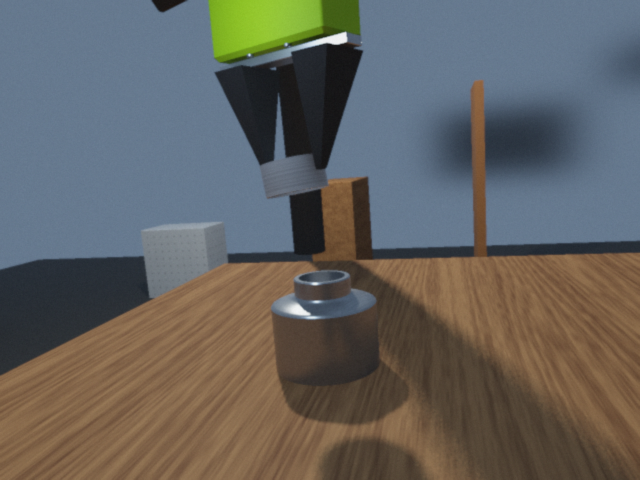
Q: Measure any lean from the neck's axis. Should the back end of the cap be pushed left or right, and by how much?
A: Right, 7°

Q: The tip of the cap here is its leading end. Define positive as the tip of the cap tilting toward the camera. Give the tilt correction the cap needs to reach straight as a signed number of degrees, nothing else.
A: -5

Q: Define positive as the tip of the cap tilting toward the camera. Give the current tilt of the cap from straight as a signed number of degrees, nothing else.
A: 5

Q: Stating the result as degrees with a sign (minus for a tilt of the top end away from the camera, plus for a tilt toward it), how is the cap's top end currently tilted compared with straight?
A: -5°

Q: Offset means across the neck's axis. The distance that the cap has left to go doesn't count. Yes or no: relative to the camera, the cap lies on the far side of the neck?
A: Yes

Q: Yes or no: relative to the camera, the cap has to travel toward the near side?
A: Yes

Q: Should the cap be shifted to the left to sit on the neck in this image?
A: No

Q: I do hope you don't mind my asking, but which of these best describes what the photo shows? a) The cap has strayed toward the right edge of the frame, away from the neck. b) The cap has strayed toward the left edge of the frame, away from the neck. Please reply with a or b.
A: b

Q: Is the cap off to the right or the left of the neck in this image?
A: The left
